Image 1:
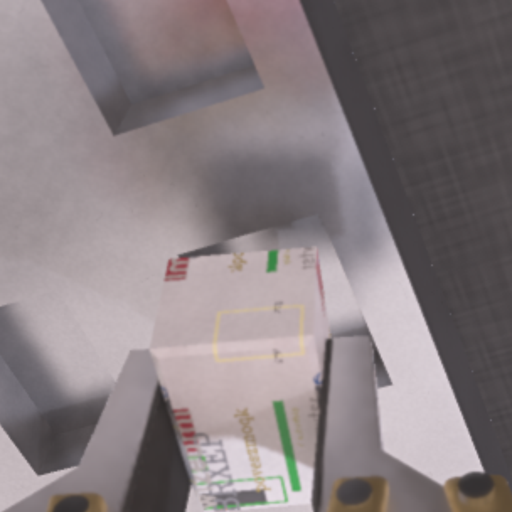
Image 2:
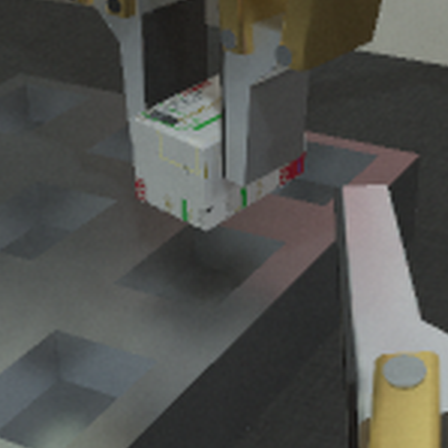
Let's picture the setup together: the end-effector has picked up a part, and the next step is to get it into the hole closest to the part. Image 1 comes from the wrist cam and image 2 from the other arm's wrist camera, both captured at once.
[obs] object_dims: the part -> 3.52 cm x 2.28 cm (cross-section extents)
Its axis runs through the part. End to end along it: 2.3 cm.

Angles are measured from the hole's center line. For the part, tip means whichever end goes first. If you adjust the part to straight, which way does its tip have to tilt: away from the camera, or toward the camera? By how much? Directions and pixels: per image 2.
Toward the camera, 6 degrees
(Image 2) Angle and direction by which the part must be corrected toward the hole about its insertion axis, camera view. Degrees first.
14° counterclockwise
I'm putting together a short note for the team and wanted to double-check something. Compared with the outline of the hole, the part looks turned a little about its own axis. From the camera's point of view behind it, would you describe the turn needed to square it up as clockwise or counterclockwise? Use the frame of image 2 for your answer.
Counterclockwise
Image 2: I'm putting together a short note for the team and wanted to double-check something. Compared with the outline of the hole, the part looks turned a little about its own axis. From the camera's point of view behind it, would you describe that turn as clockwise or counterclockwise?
Clockwise
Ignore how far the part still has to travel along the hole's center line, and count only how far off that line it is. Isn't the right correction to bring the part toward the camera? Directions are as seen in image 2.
Yes
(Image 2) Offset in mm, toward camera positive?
-8 mm
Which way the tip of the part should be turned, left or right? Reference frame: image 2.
It should be turned to the left.
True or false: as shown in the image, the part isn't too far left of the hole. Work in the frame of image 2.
True
